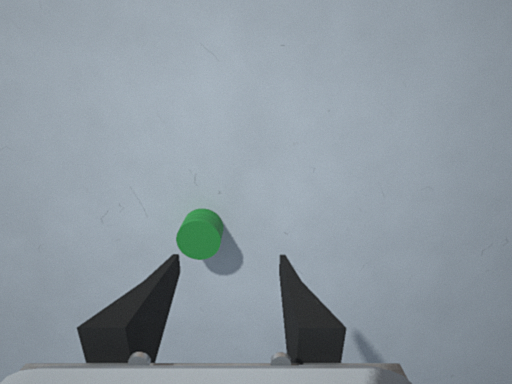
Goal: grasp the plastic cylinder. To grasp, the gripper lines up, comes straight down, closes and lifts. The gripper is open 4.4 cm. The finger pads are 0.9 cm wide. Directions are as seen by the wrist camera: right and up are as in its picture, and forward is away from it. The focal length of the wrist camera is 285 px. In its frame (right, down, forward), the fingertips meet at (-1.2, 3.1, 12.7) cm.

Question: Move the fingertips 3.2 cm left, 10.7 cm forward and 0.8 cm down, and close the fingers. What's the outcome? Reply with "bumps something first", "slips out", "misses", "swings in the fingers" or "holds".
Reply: holds
